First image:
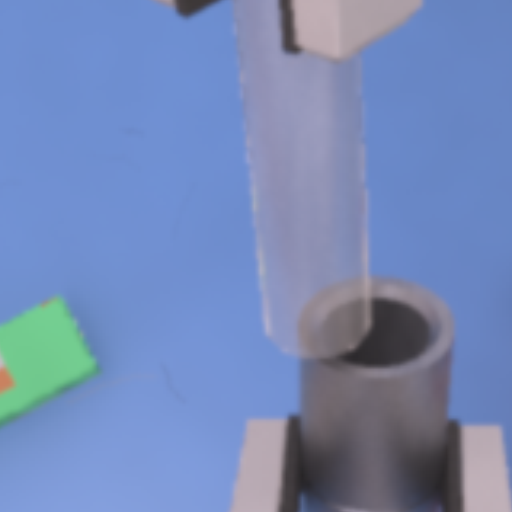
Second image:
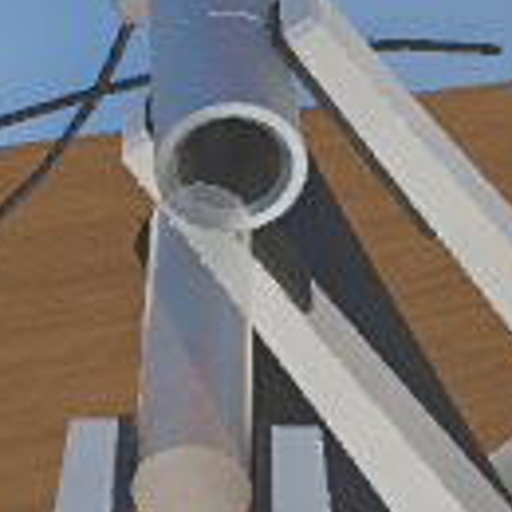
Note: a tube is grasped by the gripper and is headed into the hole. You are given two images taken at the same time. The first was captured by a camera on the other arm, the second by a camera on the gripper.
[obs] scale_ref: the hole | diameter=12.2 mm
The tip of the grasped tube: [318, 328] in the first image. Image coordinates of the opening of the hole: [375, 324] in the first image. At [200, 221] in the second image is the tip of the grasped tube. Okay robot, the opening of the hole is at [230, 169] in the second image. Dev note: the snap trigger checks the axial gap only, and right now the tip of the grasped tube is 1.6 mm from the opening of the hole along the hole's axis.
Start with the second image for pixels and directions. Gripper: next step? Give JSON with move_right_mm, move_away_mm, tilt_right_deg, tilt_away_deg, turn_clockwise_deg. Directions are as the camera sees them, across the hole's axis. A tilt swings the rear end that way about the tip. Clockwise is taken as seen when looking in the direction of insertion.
{"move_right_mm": 3.8, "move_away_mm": -5.7, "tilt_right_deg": 3, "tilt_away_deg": 0, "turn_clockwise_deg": 0}
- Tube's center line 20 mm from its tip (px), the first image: [307, 172]
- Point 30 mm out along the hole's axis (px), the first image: [382, 86]
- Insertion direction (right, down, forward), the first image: [0.05, 0.73, 0.68]
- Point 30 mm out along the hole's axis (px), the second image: [246, 329]
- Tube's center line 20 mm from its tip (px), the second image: [197, 326]
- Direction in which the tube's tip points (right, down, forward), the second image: [0.11, -0.62, 0.77]
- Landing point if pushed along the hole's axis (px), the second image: [200, 213]
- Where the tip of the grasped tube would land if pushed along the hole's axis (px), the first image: [318, 339]
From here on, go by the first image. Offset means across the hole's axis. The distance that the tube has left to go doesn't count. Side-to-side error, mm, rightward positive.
-6 mm
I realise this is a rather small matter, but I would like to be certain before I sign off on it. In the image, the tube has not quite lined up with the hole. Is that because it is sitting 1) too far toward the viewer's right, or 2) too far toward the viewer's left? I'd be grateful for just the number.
2
